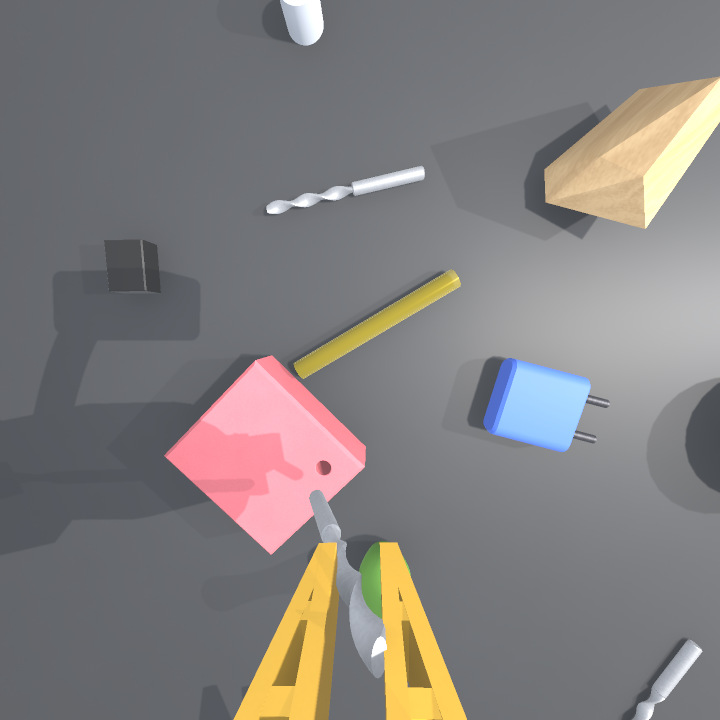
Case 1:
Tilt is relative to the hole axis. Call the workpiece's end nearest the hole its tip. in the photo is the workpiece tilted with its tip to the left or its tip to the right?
left
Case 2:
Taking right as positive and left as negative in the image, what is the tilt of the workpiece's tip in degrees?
-13°
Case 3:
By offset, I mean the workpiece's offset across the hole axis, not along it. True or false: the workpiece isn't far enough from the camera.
False
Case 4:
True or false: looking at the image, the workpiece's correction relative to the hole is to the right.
False
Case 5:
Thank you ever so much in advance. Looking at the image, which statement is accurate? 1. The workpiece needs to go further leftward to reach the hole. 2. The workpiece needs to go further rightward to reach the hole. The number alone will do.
1
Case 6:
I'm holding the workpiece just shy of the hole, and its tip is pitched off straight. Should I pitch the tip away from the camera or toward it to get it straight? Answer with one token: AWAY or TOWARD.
TOWARD
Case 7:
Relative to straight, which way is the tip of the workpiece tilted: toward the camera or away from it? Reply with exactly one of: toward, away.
away
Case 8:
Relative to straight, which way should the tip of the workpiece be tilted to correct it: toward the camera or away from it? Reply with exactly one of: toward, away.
toward
